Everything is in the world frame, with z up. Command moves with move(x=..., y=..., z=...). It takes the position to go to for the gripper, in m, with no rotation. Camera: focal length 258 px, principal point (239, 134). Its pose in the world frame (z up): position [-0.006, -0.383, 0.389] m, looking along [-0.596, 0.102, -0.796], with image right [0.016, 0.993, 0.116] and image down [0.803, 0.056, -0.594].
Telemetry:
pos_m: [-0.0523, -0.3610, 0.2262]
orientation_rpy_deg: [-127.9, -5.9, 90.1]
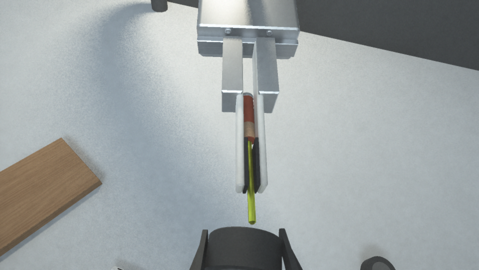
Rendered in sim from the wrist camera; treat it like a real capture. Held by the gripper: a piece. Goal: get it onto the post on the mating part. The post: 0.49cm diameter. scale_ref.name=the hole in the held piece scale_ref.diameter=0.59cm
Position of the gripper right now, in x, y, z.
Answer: [-0.0523, -0.3610, 0.2262]
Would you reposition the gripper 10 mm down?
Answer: move(x=-0.0523, y=-0.3610, z=0.2162)
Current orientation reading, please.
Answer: [-127.9, -5.9, 90.1]
